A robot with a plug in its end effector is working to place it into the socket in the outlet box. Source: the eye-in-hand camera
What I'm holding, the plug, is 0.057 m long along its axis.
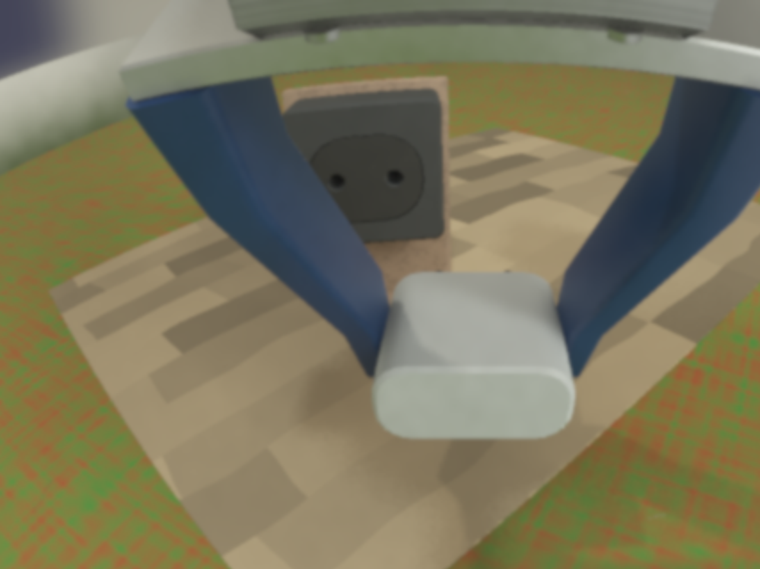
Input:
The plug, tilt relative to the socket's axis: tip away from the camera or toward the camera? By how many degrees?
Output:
0°
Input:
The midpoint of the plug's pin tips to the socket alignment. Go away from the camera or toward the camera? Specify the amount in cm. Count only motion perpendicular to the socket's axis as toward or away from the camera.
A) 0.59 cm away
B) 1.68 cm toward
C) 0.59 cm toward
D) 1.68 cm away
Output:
B
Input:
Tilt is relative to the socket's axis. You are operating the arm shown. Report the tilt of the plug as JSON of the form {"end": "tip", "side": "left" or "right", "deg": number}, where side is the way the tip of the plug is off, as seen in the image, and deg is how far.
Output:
{"end": "tip", "side": "right", "deg": 5}
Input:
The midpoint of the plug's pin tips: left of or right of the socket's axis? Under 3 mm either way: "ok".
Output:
Right
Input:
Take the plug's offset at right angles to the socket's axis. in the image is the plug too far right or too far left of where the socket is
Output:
too far right
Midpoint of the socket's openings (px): (365, 179)
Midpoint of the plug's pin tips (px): (473, 276)
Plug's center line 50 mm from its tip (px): (473, 386)
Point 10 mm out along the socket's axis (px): (363, 189)
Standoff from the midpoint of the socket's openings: 3.93 cm
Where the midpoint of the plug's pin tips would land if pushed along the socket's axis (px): (462, 223)
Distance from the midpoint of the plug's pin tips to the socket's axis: 3.59 cm
